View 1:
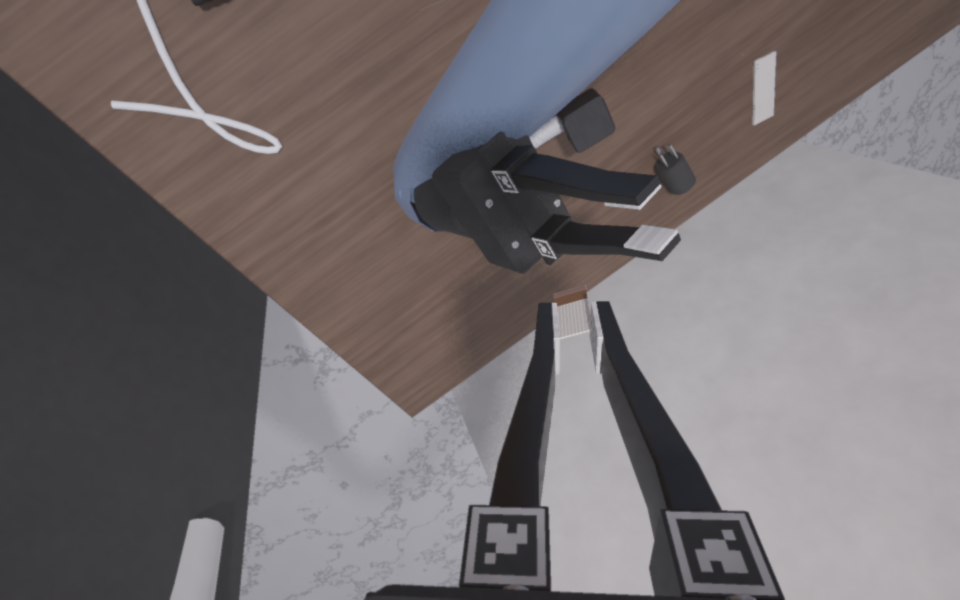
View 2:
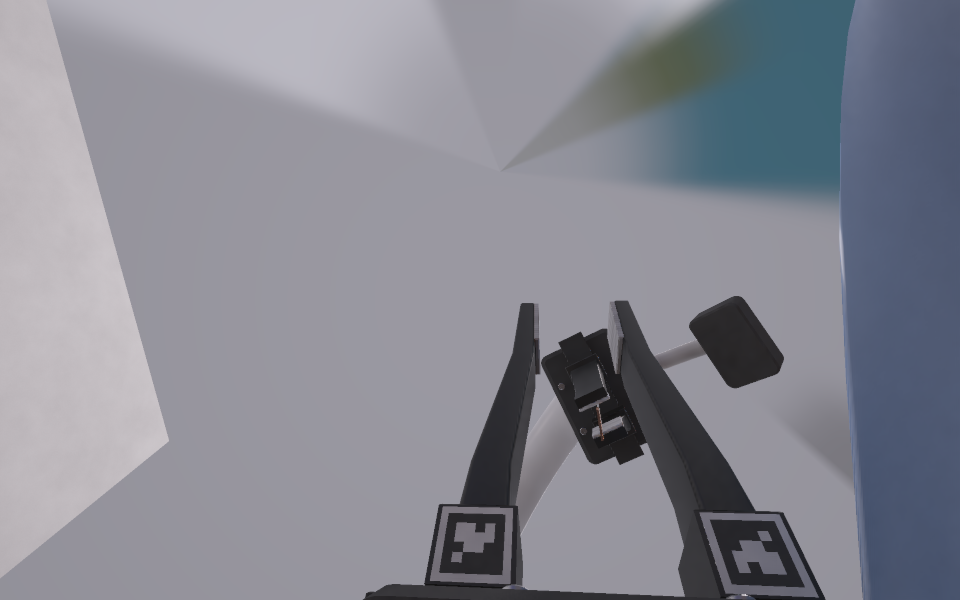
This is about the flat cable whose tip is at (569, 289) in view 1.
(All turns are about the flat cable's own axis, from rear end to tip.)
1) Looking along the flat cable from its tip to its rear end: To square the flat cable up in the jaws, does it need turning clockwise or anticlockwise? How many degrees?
18.3° anticlockwise
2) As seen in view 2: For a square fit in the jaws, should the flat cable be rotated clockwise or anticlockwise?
anticlockwise
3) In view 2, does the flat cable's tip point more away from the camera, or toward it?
toward
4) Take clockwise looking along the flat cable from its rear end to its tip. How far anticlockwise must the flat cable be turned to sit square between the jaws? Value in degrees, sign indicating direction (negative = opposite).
-18.3
